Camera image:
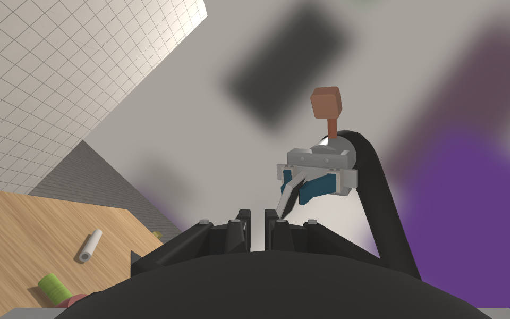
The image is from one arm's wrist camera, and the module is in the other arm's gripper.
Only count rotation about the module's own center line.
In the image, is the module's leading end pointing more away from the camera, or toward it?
toward
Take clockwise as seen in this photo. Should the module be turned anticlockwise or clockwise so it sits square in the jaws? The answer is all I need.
anticlockwise
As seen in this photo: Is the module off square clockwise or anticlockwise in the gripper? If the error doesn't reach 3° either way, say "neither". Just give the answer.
clockwise
